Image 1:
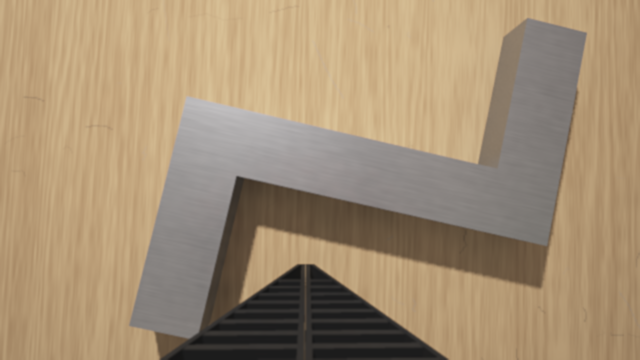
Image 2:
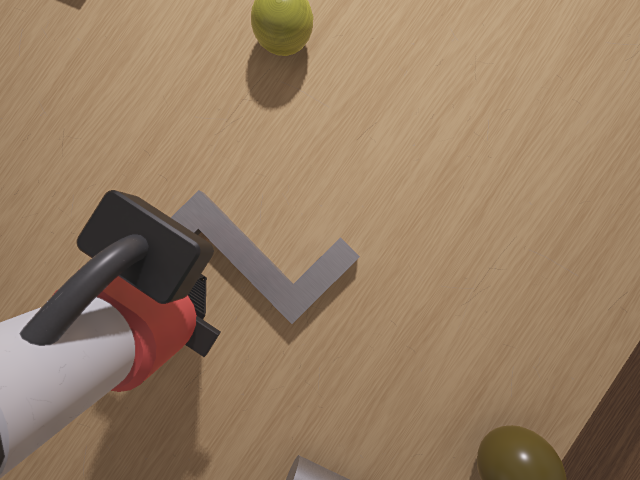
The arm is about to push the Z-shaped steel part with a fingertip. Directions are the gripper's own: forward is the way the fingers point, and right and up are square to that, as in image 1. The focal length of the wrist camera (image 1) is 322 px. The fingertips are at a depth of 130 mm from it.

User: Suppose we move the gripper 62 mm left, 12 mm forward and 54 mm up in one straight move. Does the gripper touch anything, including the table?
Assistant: Yes

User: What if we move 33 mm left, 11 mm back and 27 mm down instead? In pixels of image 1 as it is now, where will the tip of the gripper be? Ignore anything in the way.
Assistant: [216, 354]

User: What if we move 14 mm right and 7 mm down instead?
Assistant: [338, 292]
